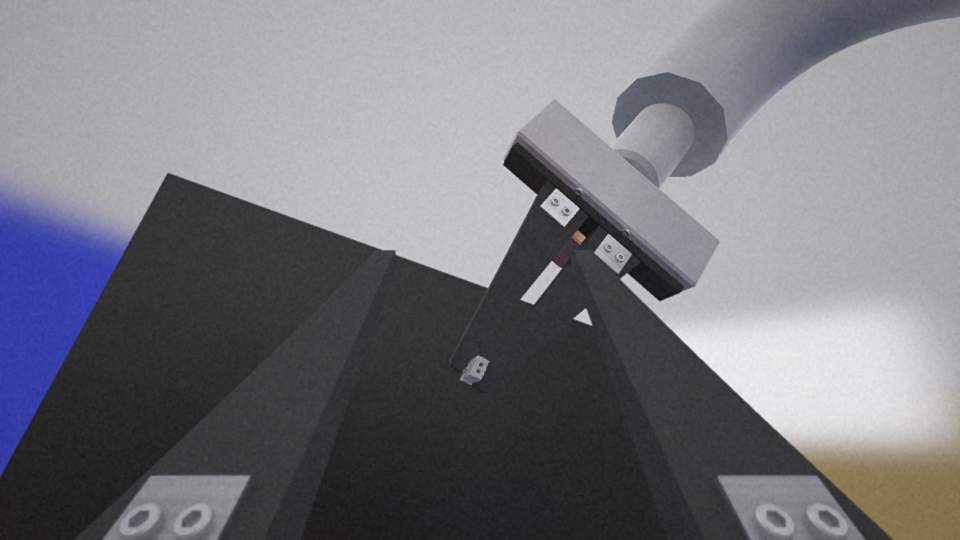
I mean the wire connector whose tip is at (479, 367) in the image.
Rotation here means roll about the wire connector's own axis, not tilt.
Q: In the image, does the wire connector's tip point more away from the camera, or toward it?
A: Toward

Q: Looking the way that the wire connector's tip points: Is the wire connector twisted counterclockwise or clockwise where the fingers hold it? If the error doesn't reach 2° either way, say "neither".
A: Clockwise

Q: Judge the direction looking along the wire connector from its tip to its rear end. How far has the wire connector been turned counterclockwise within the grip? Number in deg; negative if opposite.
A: 15

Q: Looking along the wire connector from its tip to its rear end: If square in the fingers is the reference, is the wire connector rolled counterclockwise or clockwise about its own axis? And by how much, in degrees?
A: Counterclockwise, 15°
